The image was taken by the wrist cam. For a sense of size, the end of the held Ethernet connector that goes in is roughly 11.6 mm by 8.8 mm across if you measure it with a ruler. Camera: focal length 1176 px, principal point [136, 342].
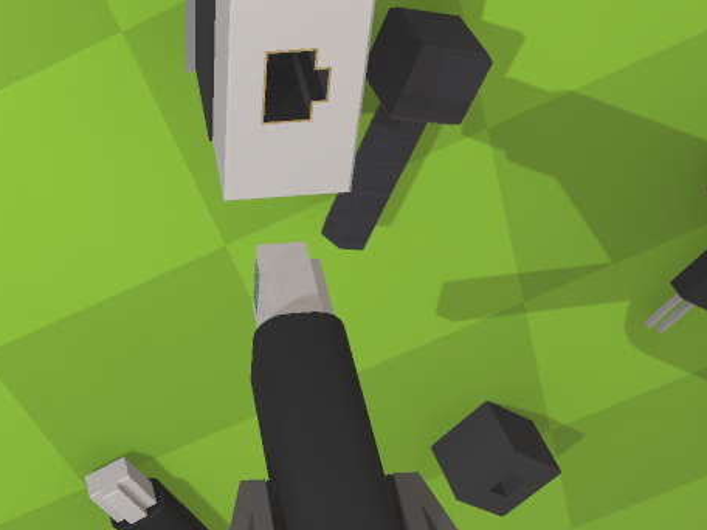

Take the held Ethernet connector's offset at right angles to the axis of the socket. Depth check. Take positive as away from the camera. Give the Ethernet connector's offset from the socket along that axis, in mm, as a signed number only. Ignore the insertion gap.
+9
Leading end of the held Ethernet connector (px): [278, 273]
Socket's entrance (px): [289, 87]
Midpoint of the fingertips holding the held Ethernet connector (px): [327, 489]
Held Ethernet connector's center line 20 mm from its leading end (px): [302, 381]
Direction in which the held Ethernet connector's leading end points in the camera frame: [-0.07, -0.72, 0.69]
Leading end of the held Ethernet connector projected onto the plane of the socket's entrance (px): [250, 150]
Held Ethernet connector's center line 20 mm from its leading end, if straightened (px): [302, 381]
